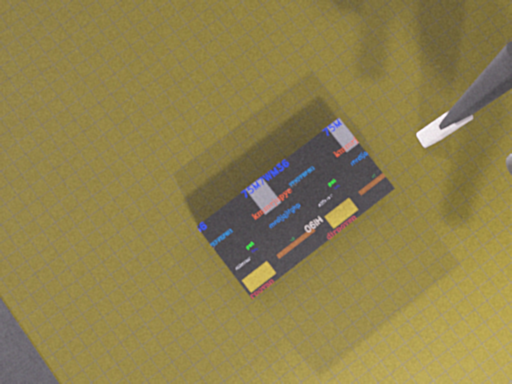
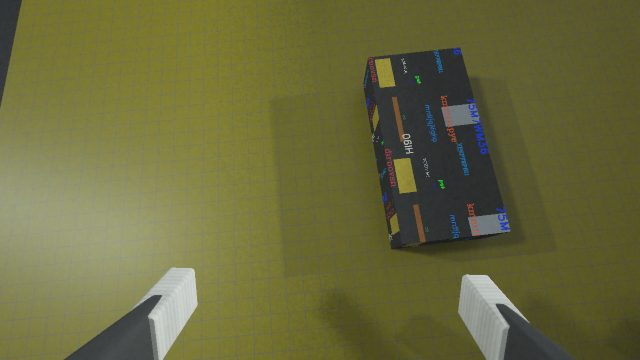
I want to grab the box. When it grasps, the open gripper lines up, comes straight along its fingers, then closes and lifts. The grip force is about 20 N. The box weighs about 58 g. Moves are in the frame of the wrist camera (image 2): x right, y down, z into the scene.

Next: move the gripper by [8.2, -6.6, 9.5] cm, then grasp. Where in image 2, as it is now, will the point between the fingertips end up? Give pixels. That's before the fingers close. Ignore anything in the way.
[445, 146]

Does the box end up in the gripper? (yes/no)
yes

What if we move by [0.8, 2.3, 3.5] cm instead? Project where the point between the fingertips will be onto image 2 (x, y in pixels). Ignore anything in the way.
[340, 314]

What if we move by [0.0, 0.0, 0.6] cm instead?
[326, 286]
